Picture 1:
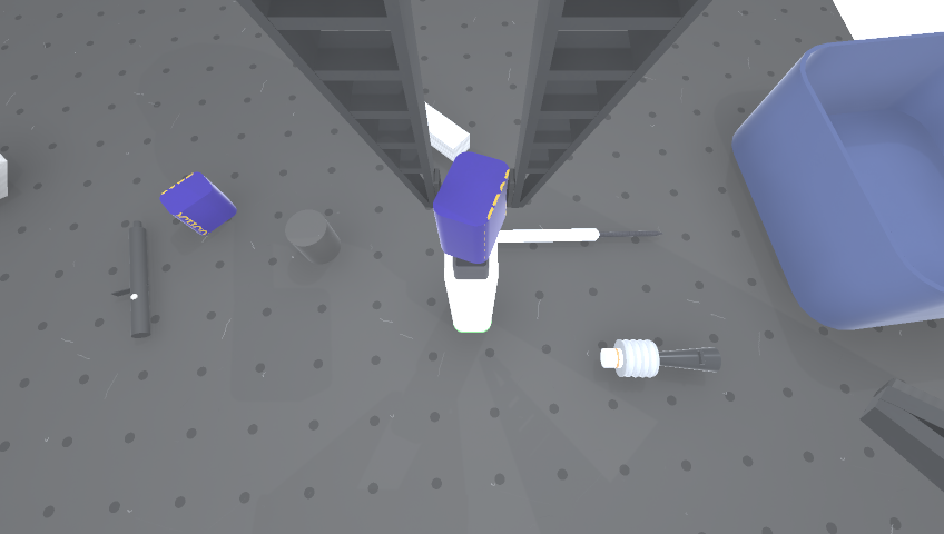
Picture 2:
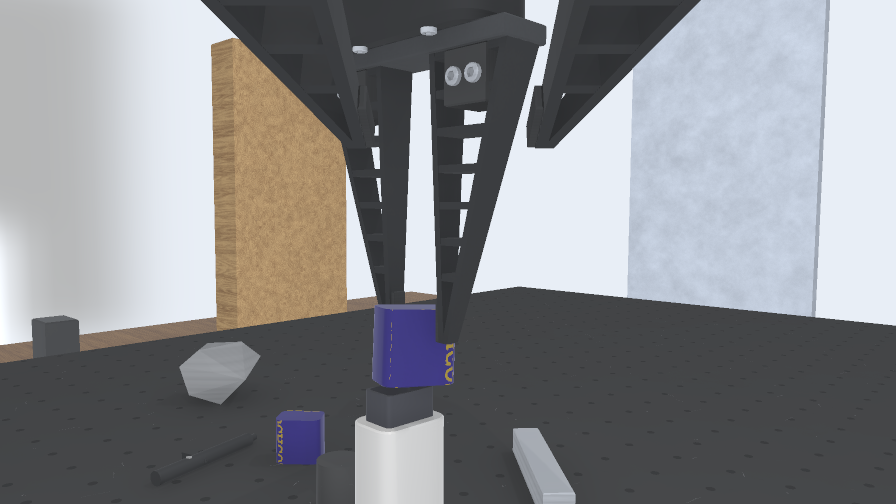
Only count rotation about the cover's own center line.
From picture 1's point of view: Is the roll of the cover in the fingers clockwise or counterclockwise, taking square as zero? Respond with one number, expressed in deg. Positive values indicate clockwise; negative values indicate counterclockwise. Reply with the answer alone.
21
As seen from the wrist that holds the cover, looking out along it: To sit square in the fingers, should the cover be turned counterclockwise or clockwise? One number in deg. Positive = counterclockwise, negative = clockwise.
21
